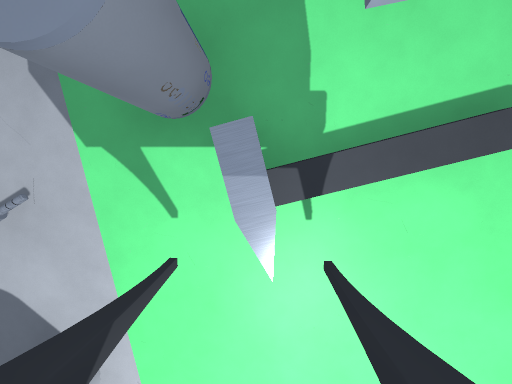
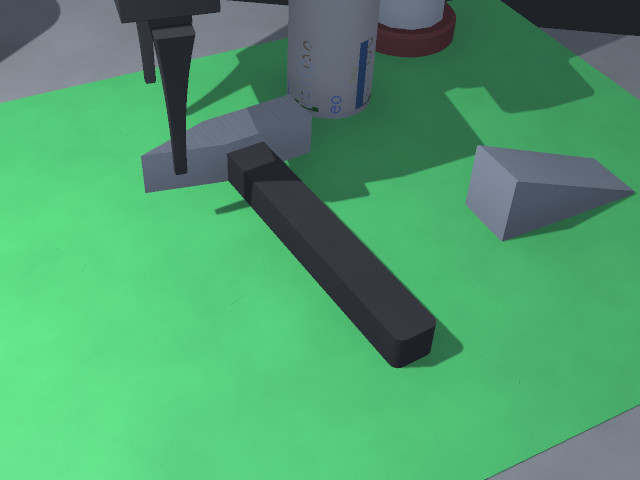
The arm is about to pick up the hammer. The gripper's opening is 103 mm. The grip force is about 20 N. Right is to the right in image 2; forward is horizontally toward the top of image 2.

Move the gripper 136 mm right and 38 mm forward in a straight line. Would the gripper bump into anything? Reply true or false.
true
